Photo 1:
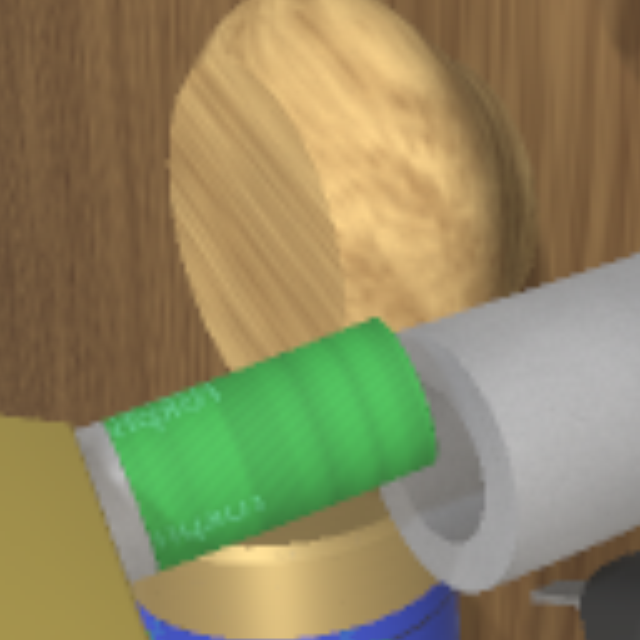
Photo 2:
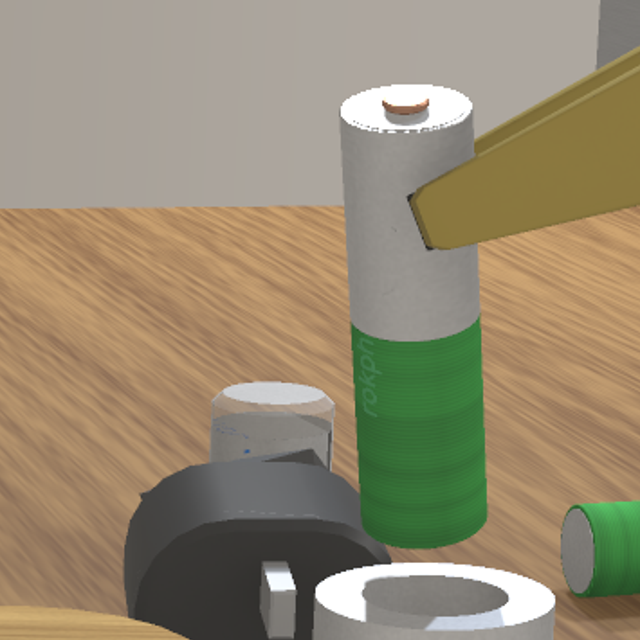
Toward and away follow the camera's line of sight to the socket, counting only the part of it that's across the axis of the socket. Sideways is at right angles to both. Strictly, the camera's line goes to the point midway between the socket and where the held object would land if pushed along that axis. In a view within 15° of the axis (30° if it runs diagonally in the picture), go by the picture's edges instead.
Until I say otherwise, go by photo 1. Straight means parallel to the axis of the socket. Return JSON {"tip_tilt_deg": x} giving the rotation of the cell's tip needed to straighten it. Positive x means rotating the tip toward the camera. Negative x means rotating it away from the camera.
{"tip_tilt_deg": -15}

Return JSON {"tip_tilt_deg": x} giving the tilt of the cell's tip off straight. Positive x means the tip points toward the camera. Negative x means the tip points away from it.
{"tip_tilt_deg": 15}

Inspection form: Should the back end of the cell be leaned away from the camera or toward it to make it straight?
The back end should be leaned 15° toward the camera.

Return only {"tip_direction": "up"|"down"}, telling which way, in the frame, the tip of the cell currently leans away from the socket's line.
{"tip_direction": "up"}

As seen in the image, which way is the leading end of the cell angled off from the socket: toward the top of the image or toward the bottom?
top

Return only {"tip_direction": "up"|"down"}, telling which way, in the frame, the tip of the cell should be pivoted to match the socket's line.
{"tip_direction": "down"}

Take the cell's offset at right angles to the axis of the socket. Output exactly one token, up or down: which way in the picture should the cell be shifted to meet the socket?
down

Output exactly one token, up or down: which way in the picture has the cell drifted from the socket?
up

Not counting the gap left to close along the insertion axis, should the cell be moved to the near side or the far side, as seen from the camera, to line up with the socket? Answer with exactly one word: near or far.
far

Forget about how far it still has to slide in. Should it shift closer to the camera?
No

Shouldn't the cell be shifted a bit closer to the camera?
No
